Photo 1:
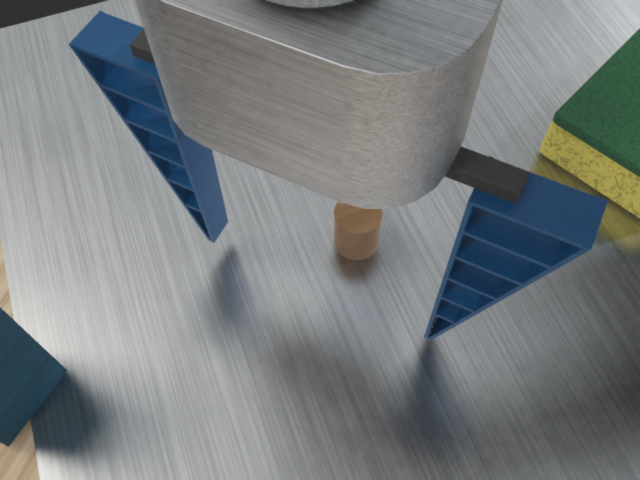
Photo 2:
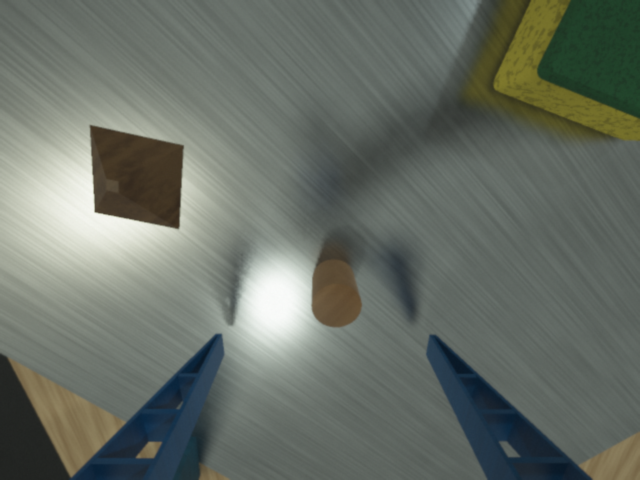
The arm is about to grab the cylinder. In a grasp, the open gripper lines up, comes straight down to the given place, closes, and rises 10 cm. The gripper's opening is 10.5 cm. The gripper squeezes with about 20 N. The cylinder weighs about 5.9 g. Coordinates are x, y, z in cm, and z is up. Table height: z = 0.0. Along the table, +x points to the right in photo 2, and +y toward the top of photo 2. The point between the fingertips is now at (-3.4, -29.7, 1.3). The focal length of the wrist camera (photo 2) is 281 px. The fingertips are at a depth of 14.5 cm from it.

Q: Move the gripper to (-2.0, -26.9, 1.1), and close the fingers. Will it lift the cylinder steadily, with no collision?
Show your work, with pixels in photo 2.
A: Open fingertips: (245, 293) and (460, 294)
Their height above the table: 1.1 cm
Way in: clear.
The fingers overlap it by 1.5 cm from their tips.
Width at the pads: 2.1 cm
Once gripped, the pads press on it head-on.
Weight: about 5.9 g
Center of mass: (334, 291), 0.2 cm horizontally from the middle of where it's gripped
The pads can hold that.
Answer: Yes

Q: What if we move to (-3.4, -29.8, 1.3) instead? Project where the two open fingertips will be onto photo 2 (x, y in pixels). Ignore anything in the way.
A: (223, 344) and (427, 344)

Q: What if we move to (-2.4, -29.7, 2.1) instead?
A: (237, 354) and (452, 355)

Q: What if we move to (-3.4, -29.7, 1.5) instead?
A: (222, 346) and (428, 346)

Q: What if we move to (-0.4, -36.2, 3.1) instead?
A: (282, 466) and (479, 466)

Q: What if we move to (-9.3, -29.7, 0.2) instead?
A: (121, 330) and (313, 331)
